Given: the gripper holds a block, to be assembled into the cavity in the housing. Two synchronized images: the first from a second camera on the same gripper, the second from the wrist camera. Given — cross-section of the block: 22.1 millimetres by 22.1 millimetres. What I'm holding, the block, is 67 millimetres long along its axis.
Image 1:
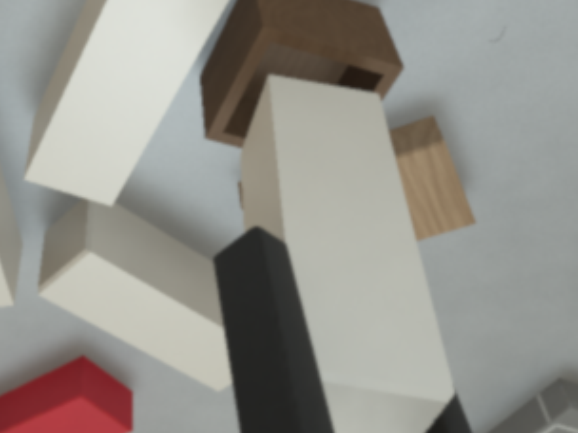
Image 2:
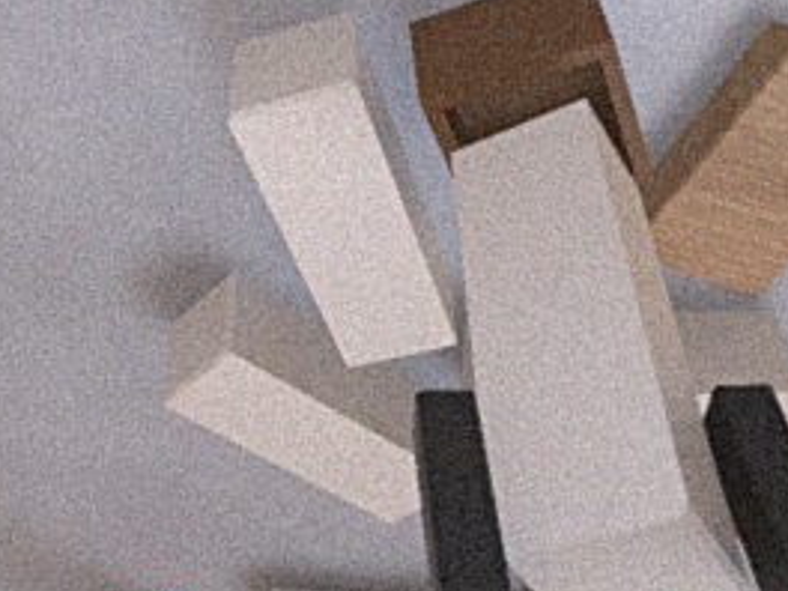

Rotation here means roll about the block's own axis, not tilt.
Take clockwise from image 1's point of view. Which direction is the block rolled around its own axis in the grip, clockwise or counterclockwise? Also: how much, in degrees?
counterclockwise, 31 degrees
